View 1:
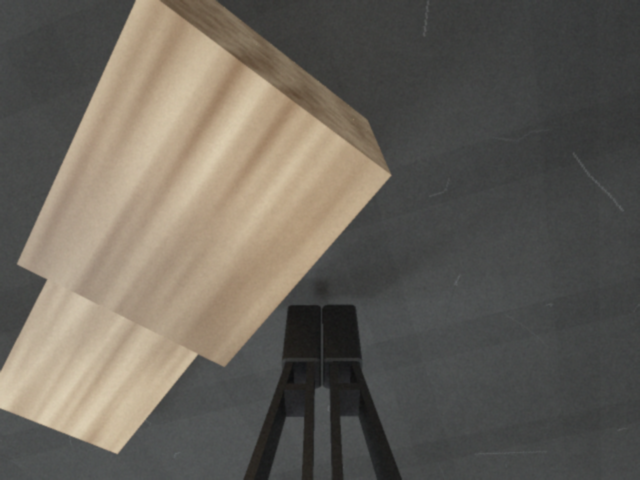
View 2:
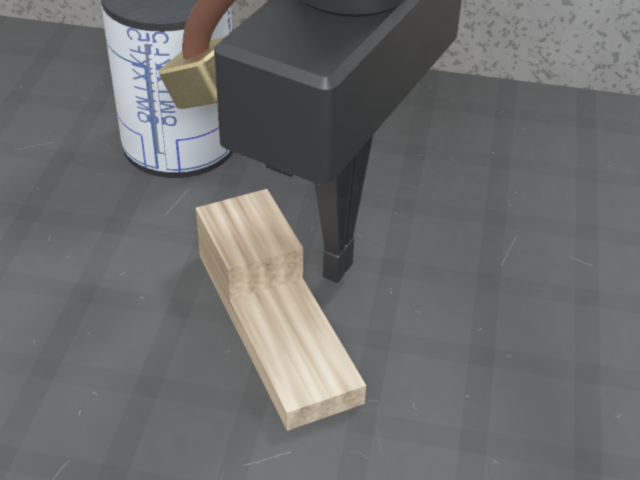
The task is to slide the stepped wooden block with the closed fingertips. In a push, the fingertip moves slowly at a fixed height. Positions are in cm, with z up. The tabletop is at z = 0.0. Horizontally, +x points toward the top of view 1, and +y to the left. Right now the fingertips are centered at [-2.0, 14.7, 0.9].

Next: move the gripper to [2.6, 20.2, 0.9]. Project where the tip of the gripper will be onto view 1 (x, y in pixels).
[77, 158]

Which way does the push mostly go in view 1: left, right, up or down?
left

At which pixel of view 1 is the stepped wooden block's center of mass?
[170, 252]

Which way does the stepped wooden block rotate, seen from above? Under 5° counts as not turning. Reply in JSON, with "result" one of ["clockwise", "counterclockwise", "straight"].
{"result": "counterclockwise"}

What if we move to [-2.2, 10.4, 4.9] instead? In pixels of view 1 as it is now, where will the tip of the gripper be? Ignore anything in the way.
[546, 459]

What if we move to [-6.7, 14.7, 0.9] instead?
[321, 428]

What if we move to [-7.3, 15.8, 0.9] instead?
[288, 439]

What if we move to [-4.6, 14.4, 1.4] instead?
[334, 399]
